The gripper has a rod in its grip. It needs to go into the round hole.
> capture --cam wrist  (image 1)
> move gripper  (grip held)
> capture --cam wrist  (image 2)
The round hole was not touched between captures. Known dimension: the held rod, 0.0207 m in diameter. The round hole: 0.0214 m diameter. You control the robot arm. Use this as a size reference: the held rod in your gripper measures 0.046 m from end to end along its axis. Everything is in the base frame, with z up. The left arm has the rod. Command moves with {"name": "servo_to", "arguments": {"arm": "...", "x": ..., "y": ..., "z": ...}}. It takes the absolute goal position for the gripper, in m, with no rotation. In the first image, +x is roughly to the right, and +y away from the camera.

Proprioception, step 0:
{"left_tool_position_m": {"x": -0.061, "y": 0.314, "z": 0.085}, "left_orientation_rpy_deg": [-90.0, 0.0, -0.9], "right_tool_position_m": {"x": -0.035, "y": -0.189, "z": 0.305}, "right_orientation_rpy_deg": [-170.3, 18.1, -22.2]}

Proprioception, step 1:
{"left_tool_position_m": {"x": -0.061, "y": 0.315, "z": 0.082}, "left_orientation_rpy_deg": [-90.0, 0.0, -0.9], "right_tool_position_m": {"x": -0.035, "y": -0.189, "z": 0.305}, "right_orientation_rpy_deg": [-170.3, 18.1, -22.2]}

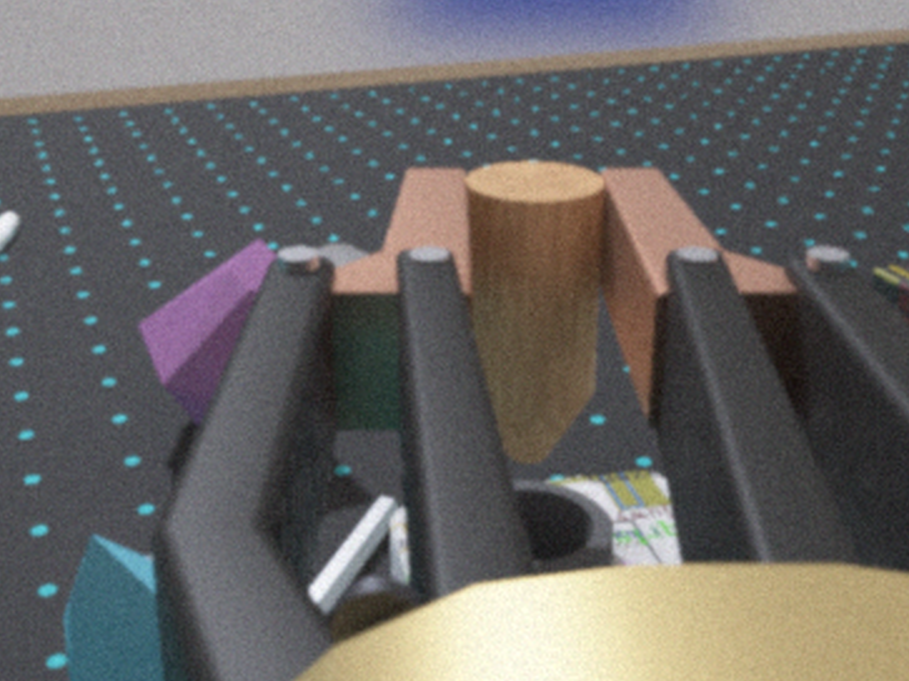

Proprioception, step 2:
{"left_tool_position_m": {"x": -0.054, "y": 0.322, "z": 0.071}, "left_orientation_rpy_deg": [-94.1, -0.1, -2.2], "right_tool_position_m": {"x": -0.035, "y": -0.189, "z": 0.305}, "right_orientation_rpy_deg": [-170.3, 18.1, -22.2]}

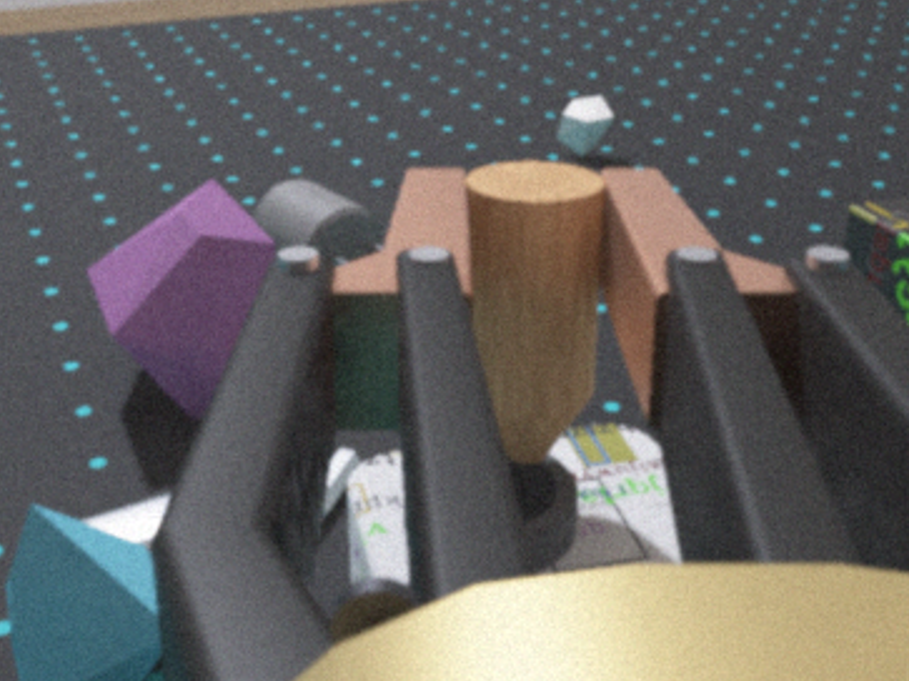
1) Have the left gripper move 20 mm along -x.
{"name": "servo_to", "arguments": {"arm": "left", "x": -0.074, "y": 0.322, "z": 0.071}}
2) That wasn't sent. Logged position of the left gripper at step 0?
{"x": -0.061, "y": 0.314, "z": 0.085}
